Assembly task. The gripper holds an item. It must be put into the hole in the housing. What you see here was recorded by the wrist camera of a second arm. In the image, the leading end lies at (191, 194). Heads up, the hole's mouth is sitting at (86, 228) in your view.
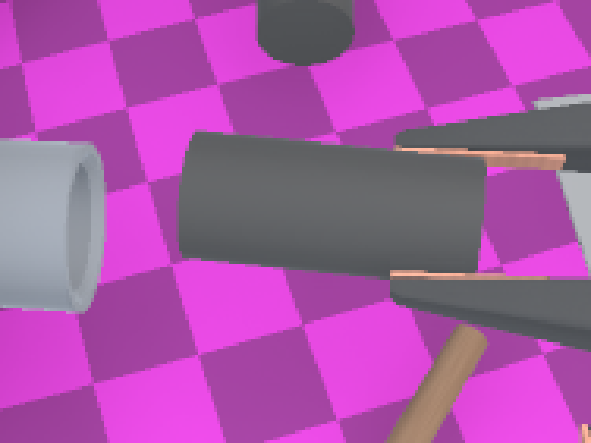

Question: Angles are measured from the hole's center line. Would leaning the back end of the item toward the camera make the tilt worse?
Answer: Yes

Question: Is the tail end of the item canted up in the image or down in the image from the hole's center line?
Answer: Down

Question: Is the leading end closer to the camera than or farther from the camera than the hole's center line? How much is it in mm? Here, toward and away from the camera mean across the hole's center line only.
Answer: Can't tell exactly from this view: somewhere between 5.0 mm closer and 6.0 mm farther. A closer look or another angle would help.
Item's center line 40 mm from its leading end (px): (422, 217)
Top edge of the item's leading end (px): (198, 130)
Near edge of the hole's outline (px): (70, 228)
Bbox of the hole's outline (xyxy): [70, 163, 101, 292]
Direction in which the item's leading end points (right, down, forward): [-0.99, -0.10, 0.05]

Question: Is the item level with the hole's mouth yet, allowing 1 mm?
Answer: No
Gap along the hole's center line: 17.8 mm
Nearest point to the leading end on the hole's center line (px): (187, 233)
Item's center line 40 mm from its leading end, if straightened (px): (423, 205)
